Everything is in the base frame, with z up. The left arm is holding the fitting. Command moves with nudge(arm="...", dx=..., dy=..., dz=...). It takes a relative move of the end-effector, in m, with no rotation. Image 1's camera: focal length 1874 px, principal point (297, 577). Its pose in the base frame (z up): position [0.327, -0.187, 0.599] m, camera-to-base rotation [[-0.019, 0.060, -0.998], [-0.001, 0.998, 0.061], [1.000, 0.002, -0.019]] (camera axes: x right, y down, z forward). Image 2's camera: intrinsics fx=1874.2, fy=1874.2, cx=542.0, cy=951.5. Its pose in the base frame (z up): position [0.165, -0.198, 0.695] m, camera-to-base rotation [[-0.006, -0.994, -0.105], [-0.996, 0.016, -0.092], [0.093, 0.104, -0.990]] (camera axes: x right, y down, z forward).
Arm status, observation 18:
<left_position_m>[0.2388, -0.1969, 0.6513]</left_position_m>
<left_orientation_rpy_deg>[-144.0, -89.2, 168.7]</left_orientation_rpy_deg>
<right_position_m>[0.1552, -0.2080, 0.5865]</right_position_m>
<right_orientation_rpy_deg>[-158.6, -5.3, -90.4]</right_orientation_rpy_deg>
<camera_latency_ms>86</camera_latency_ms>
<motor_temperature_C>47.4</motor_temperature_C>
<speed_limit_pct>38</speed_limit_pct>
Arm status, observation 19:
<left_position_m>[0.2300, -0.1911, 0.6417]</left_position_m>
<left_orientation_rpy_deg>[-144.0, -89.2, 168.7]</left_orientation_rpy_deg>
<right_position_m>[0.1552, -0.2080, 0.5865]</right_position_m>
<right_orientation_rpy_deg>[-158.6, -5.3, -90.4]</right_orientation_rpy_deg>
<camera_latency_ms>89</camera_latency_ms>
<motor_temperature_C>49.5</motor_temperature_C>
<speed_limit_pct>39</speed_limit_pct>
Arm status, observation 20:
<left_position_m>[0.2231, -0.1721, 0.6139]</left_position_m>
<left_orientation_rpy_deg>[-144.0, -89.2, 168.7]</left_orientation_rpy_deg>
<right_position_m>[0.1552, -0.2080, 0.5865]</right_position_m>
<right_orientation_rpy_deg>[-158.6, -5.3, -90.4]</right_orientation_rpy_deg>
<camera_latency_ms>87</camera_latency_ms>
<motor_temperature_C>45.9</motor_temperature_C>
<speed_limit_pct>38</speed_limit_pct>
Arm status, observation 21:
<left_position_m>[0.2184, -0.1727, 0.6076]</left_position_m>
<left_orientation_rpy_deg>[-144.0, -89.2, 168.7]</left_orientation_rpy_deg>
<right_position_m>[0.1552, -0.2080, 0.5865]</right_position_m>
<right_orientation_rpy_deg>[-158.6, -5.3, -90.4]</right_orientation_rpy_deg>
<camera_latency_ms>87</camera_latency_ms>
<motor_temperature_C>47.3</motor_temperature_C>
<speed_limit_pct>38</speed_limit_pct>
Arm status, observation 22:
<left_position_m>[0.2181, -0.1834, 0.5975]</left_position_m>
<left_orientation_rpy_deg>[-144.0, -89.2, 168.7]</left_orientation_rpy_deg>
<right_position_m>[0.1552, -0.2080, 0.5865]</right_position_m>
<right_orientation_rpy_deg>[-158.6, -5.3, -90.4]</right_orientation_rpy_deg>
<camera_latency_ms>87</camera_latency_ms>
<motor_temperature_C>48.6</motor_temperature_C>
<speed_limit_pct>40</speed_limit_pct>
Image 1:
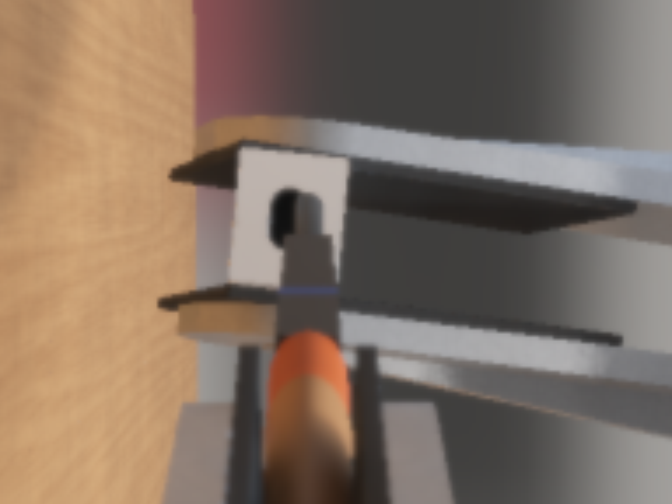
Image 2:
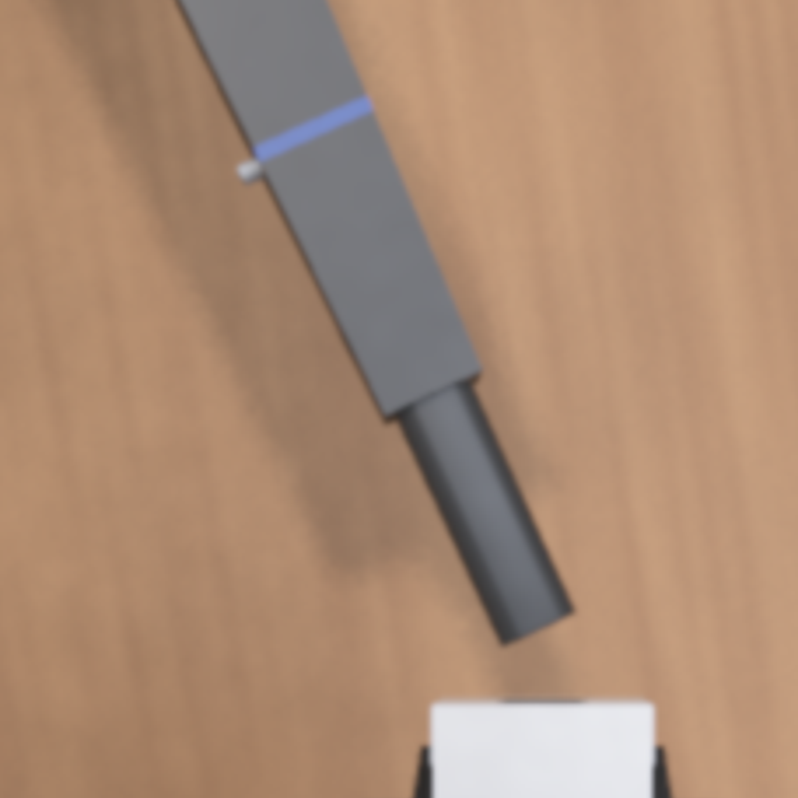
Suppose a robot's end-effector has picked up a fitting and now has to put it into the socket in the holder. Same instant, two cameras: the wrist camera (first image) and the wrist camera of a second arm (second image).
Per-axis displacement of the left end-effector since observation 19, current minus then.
[-0.0119, 0.0077, -0.0442]

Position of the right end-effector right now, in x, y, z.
[0.1552, -0.2080, 0.5865]

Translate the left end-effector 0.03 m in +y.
nudge(arm="left", dx=0.0000, dy=0.0300, dz=0.0000)

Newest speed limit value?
40%
